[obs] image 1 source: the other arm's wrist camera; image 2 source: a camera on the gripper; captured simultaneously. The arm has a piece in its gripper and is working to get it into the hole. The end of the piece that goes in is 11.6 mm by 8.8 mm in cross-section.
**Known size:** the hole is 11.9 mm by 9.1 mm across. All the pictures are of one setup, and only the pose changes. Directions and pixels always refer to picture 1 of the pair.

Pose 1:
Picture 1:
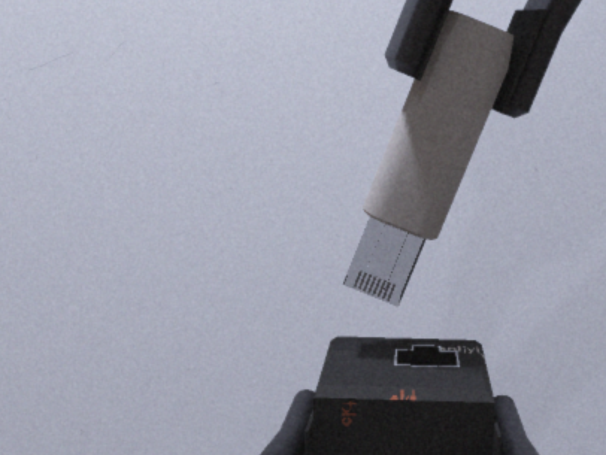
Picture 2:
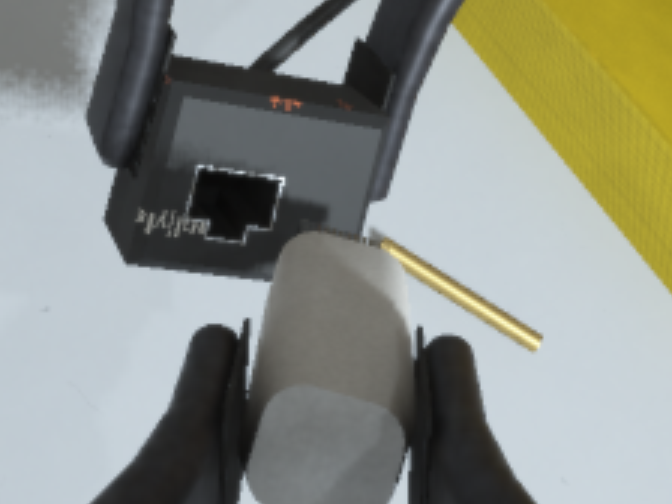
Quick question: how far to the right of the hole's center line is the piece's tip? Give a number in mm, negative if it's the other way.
-11.2

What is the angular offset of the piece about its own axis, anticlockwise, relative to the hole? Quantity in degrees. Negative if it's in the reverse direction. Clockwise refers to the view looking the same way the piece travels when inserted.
-1.7

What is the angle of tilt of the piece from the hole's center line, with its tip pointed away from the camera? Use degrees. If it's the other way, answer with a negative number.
-1.0
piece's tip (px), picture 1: (371, 291)
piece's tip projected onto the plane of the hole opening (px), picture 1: (370, 352)
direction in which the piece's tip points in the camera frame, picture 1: [-0.37, 0.92, 0.08]

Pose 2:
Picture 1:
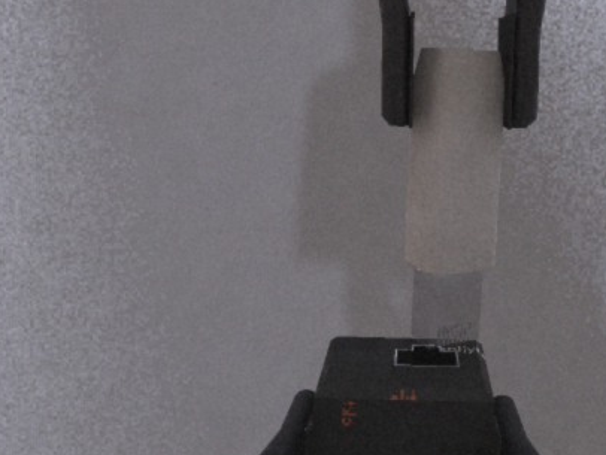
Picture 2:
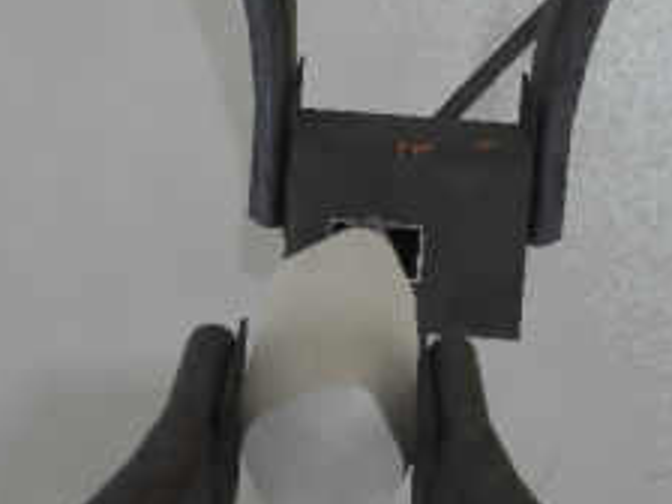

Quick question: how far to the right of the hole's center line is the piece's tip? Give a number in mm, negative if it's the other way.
3.5

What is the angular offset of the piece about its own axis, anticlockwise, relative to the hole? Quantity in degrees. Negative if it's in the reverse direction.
30.1

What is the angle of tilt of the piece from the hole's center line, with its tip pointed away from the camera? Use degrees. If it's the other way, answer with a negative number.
-0.2
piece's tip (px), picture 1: (444, 338)
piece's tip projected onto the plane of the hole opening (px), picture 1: (444, 359)
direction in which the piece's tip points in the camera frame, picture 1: [-0.05, 0.99, 0.11]
